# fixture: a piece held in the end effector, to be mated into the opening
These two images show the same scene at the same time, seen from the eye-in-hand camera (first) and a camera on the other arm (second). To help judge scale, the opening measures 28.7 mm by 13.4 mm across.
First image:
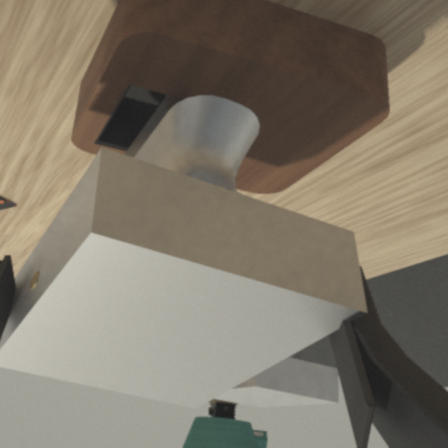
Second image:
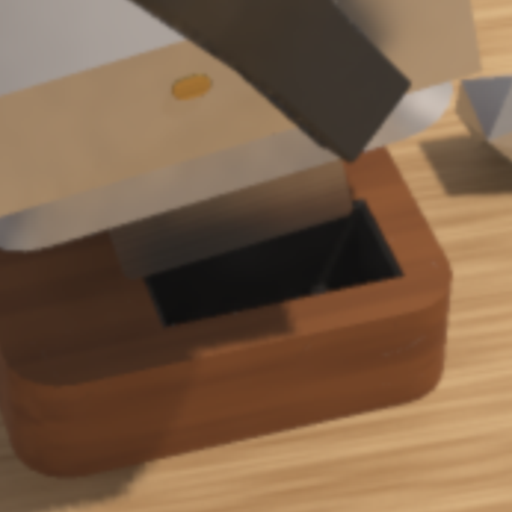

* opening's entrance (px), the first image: x=140, y=124
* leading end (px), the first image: x=165, y=139
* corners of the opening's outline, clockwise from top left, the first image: x=131, y=86, x=190, y=102, x=147, y=155, x=97, y=143
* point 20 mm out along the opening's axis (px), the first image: x=130, y=202
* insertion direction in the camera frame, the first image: [0.11, -0.90, 0.42]
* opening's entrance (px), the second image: x=266, y=261
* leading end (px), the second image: x=229, y=212
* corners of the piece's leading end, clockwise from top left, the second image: x=114, y=209, x=324, y=146, x=348, y=215, x=132, y=279
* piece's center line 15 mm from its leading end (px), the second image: x=203, y=125
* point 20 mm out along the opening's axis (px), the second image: x=268, y=133
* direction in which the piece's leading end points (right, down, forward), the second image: [0.21, 0.61, 0.76]
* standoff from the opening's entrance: 4 mm
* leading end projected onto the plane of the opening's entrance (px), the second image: x=230, y=236
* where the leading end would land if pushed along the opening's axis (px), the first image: x=167, y=124

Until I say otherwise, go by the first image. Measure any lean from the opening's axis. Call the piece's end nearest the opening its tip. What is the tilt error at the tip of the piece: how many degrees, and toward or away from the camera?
12° away from the camera

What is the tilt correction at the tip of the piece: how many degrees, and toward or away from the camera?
12° toward the camera

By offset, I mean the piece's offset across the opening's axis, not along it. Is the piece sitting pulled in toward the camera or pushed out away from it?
Pulled in toward the camera, 1 mm.

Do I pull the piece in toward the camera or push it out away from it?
Push it out away from the camera, 1 mm.

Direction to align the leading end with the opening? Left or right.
left

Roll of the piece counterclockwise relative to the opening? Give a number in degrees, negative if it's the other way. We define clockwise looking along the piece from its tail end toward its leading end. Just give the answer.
-5

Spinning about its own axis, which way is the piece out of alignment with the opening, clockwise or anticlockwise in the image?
It's out clockwise.

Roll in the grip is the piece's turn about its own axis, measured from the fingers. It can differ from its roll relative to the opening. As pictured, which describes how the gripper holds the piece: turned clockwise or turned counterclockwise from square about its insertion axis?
It's held turned clockwise from square.

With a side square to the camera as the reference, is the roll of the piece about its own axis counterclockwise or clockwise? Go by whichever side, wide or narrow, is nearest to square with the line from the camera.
clockwise

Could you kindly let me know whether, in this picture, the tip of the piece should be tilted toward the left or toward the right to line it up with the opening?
The tip should be tilted toward the right.
